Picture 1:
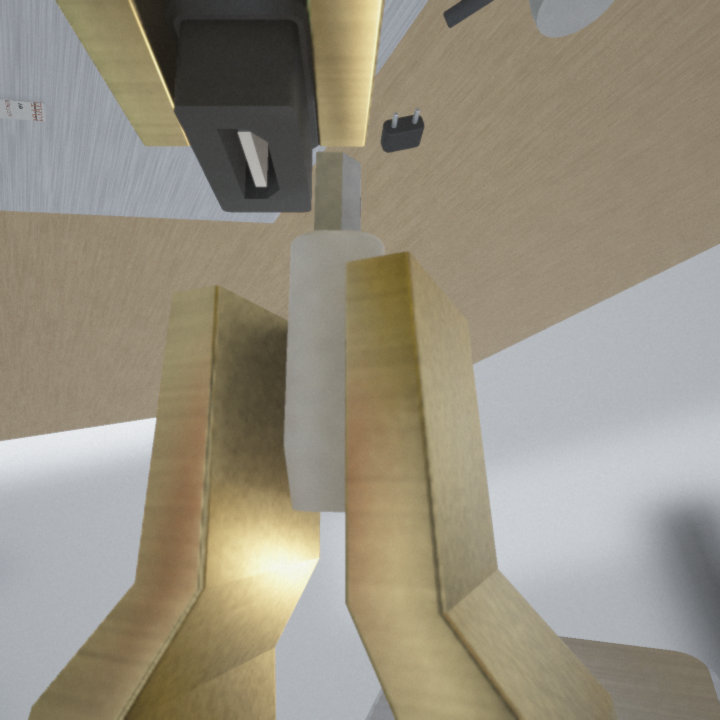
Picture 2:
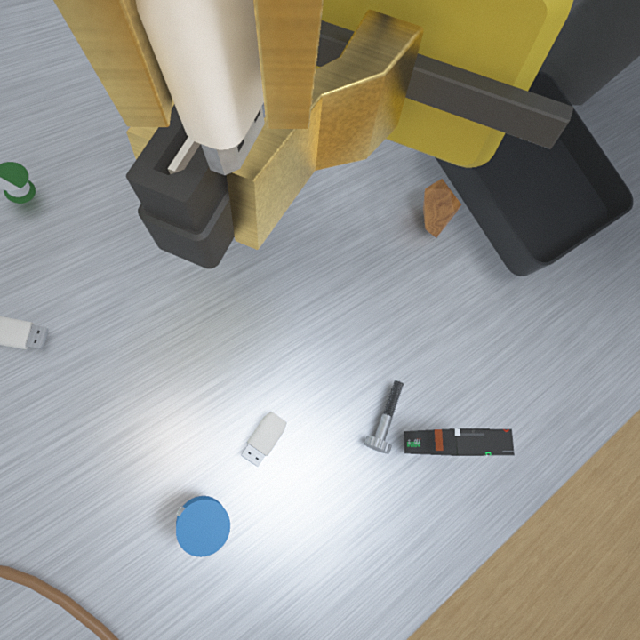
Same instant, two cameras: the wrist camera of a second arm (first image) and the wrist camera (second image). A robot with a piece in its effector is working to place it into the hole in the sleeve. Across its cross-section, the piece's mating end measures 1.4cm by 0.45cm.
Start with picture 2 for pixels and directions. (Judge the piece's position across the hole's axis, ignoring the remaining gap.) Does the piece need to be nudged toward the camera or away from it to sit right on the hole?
Away from it

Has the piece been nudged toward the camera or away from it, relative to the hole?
Toward it

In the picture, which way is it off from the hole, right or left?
right

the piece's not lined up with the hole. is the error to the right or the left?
to the right

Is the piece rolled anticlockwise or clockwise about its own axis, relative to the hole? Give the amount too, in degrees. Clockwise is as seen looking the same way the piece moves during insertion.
Anticlockwise, 1 degree

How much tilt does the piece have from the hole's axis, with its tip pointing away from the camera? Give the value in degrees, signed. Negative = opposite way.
1

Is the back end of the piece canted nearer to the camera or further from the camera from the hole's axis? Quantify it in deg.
Nearer, 1 degree

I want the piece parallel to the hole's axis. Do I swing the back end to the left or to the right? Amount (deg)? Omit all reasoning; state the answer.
Right, 2 degrees
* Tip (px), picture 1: (341, 184)
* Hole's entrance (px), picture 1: (253, 167)
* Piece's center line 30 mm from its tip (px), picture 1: (336, 452)
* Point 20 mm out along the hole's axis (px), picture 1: (246, 331)
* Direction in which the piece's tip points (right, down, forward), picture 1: [0.01, -0.99, 0.16]
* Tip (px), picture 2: (240, 142)
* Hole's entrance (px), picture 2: (185, 143)
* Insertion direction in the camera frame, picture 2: [-0.02, 0.33, 0.95]
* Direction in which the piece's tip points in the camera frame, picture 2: [0.01, 0.29, 0.96]
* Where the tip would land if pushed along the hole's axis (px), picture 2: (243, 155)
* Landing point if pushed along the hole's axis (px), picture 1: (341, 158)
